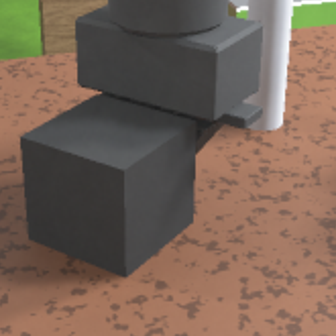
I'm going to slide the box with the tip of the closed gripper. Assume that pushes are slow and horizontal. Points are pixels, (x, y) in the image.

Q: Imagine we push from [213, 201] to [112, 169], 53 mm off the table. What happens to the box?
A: It slides, and turns clockwise by about 15° (seen from above).

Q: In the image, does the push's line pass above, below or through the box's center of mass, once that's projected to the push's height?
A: Below it

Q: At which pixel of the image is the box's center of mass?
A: [110, 181]

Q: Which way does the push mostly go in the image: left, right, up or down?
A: left
